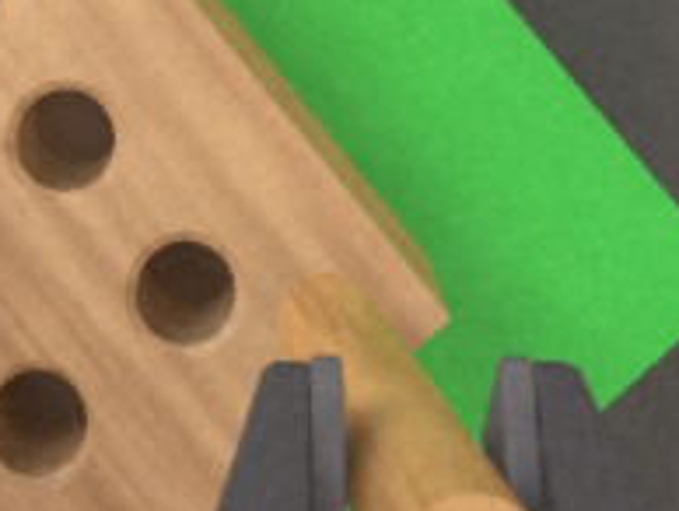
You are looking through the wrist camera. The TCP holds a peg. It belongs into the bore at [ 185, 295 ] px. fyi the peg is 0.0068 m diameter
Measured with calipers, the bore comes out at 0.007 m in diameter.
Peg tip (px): (327, 326)
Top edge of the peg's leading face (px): (326, 272)
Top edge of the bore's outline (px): (185, 242)
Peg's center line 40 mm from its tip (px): (425, 500)
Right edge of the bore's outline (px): (235, 295)

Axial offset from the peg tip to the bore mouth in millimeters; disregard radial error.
Can't tell exactly when looking along the axis: about 0 to 11 mm. A side view would help.
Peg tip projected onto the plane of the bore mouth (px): (324, 303)

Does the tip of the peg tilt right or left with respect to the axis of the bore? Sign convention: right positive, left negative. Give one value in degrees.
-4.8

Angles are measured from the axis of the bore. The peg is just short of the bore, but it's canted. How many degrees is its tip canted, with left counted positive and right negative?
+4.8°

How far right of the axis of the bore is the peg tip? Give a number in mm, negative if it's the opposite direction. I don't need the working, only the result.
10

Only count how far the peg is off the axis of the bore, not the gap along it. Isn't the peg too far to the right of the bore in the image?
Yes

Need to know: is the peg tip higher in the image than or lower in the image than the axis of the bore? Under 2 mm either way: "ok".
ok

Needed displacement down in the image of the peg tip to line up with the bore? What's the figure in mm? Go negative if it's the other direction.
-1

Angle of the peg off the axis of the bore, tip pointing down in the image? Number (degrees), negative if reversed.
2.5

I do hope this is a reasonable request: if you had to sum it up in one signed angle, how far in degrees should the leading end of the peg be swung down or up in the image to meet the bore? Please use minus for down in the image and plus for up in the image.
+2.5°
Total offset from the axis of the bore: 10 mm
